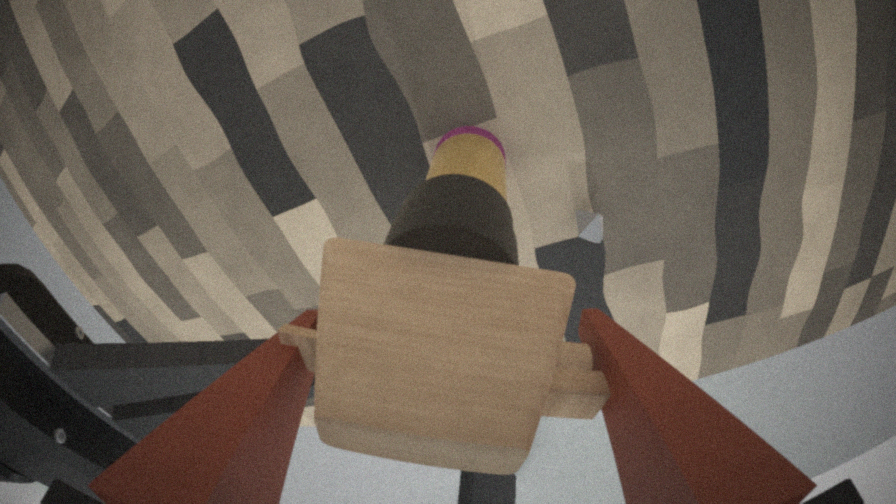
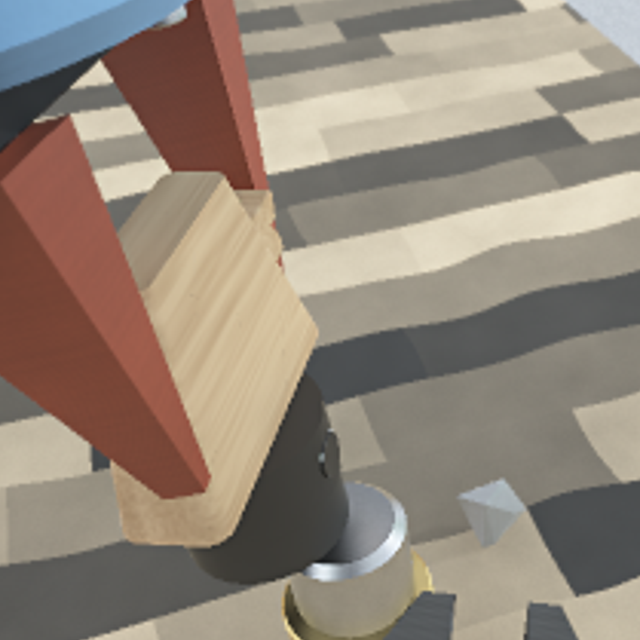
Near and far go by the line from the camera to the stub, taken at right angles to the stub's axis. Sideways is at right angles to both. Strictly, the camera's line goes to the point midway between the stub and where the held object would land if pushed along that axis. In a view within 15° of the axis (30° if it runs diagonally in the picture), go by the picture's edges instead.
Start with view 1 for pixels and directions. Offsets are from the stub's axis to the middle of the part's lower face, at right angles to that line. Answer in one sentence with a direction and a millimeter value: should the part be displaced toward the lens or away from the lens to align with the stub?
It should be displaced 13.7 mm away from the lens.
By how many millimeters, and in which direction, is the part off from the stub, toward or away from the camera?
13.7 mm toward the camera
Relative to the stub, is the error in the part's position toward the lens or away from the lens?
Toward the lens
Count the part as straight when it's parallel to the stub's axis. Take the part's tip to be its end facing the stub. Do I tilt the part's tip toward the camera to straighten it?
Yes.
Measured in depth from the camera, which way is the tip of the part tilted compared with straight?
Away from the camera
